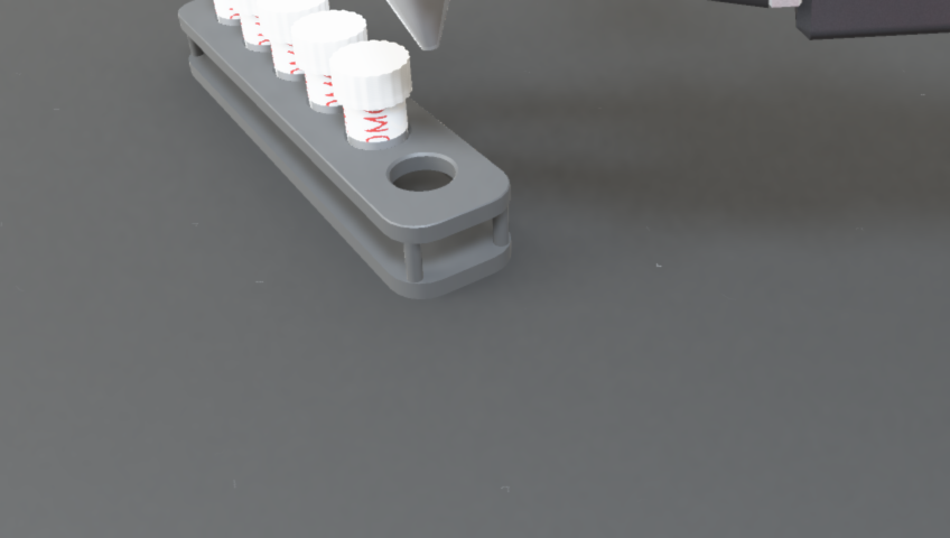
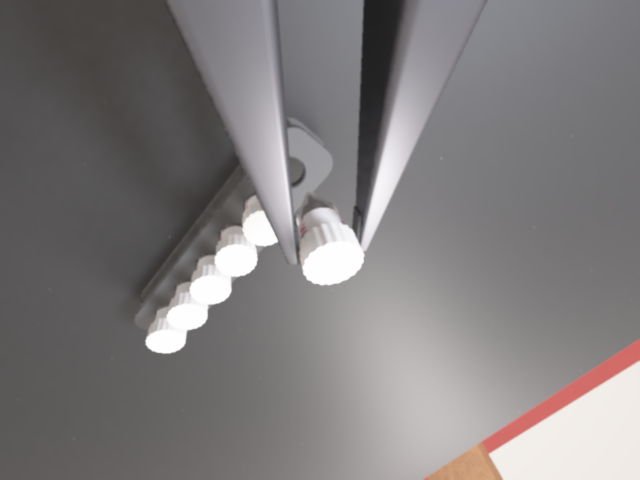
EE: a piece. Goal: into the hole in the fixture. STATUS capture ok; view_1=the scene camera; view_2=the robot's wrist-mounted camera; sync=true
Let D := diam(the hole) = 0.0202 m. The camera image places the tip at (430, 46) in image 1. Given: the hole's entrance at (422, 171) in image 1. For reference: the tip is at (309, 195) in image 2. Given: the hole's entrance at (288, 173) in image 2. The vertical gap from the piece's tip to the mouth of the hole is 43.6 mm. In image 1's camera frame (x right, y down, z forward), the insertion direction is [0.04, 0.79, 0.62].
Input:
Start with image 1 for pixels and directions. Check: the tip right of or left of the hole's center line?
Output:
right
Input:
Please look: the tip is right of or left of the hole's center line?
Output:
right
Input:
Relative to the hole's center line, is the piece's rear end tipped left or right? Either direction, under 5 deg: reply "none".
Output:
left
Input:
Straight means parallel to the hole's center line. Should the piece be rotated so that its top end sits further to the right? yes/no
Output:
yes
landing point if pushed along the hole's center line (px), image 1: (439, 181)
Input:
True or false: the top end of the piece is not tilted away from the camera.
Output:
False
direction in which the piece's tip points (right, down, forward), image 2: [-0.23, -0.68, 0.70]
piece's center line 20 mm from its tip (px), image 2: (318, 221)
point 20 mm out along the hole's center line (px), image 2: (293, 187)
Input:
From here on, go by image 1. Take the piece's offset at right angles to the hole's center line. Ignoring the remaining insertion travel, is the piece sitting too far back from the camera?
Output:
No.
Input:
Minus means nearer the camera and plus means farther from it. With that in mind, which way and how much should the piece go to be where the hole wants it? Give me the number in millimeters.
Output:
+6.4 mm
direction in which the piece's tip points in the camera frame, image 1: [0.16, 0.79, 0.59]
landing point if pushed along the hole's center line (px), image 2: (295, 162)
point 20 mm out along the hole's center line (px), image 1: (417, 113)
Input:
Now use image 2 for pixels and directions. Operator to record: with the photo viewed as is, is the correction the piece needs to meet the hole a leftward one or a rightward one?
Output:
Leftward
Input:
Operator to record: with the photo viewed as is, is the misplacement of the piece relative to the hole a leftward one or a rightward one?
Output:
Rightward
